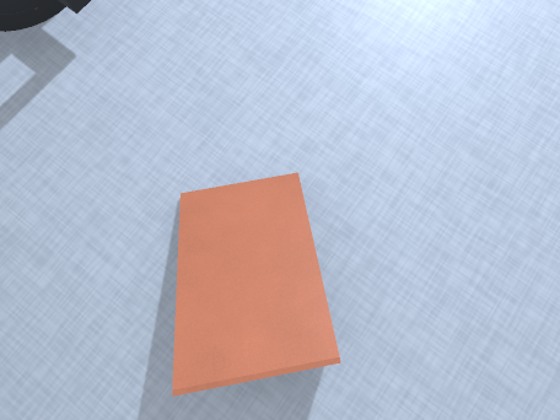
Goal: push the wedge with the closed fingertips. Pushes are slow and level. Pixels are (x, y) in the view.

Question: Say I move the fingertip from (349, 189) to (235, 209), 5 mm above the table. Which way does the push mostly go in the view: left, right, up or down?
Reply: left

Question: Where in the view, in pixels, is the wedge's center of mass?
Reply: (253, 292)

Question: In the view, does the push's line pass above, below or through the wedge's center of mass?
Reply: Above it

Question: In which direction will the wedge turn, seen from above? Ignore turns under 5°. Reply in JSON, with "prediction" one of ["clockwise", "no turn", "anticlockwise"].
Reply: {"prediction": "anticlockwise"}
